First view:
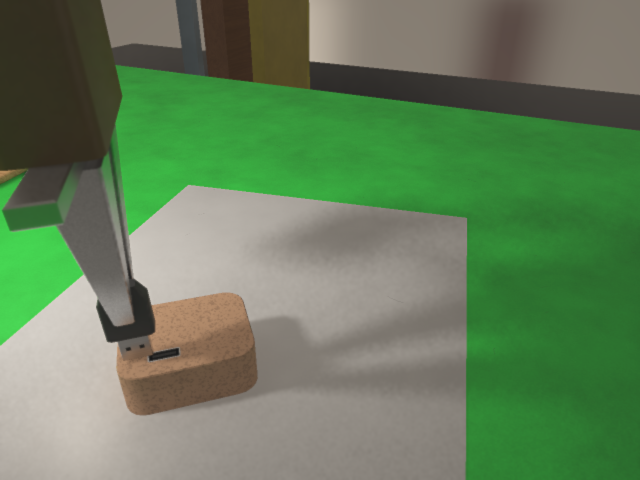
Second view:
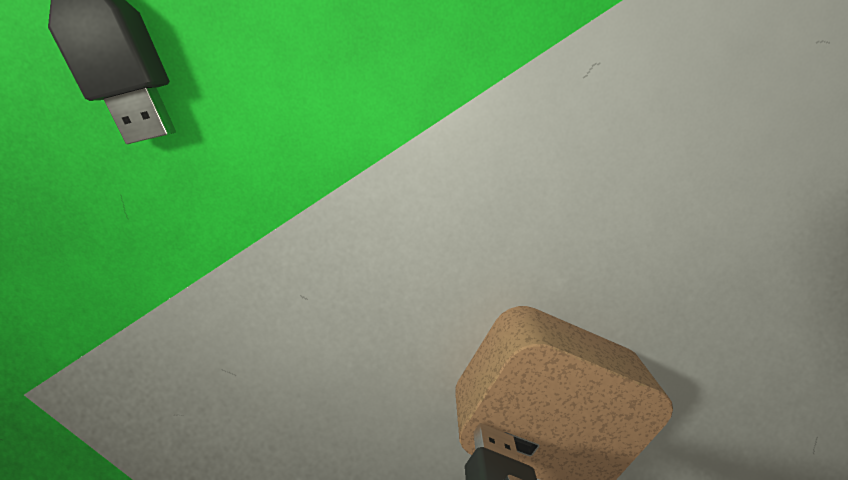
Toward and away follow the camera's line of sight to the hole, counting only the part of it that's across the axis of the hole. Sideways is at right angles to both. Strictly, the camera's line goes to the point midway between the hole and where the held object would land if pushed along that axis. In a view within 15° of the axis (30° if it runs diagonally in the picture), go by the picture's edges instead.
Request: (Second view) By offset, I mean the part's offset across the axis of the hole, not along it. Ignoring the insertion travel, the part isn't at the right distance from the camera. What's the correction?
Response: Move it farther from the camera.
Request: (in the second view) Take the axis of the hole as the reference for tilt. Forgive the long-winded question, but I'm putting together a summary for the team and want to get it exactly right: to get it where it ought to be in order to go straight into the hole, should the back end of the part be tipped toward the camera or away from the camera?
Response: Away
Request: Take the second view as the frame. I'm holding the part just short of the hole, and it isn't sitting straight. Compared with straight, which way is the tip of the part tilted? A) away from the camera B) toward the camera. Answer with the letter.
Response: A
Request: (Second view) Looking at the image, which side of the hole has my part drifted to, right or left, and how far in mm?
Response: Left, 6.8 mm
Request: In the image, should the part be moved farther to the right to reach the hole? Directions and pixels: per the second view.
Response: Yes
